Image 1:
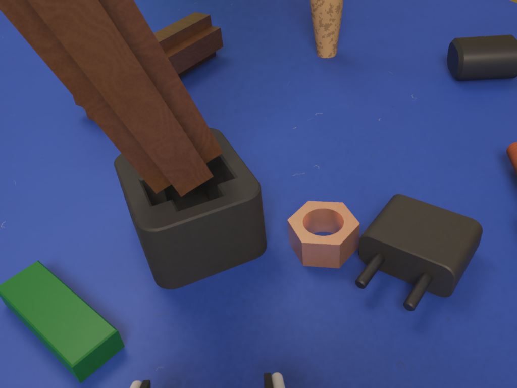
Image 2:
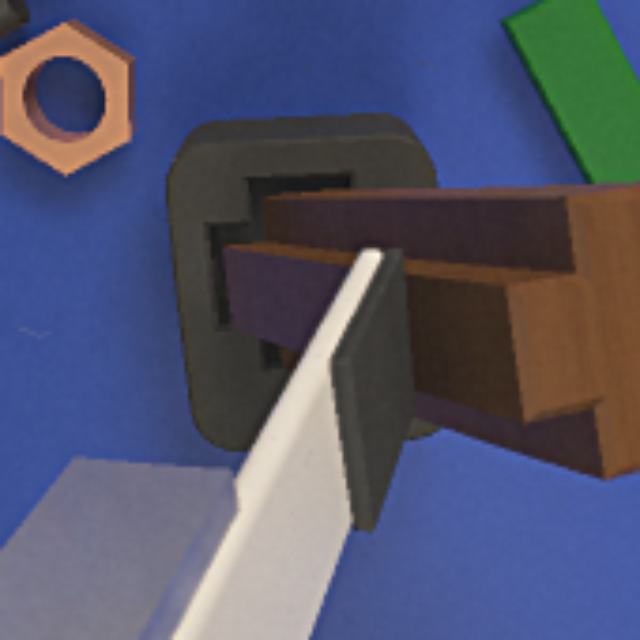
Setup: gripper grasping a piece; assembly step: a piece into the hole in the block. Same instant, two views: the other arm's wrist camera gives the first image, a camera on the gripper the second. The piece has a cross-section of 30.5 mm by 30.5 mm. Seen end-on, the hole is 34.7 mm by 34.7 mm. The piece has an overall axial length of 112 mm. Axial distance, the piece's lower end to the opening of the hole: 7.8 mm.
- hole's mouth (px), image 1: (187, 178)
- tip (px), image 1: (184, 163)
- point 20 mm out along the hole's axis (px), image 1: (178, 136)
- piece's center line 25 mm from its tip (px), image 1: (155, 122)
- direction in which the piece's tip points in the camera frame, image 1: [0.30, 0.55, 0.78]
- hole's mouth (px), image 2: (307, 272)
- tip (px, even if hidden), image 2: (307, 278)
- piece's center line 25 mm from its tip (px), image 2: (356, 286)
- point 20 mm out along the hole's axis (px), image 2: (309, 300)
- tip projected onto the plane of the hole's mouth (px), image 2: (307, 267)
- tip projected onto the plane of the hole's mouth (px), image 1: (188, 179)
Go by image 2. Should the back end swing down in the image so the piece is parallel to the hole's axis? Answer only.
yes
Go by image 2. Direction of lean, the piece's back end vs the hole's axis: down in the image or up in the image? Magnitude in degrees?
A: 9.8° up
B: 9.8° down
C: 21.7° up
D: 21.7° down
A
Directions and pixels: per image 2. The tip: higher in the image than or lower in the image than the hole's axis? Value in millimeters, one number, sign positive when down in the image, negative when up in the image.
-0.9
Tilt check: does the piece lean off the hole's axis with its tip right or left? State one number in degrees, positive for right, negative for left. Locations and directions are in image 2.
-17.6
